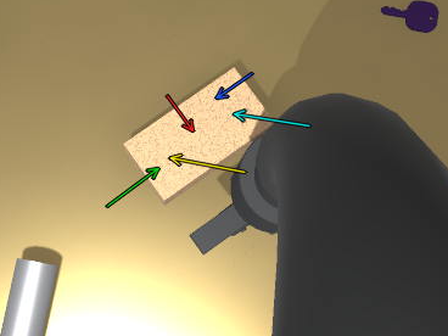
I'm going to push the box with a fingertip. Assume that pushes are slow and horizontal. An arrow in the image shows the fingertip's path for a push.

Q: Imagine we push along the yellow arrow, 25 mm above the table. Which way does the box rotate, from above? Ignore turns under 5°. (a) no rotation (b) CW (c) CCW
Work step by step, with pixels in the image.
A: The push goes from [245, 172] to [170, 158].
In the image, it goes mostly left.
The center of mass is at [198, 137].
The push's line passes below the center of mass.
Pushing left, below the center of mass, turns it clockwise.
Answer: b
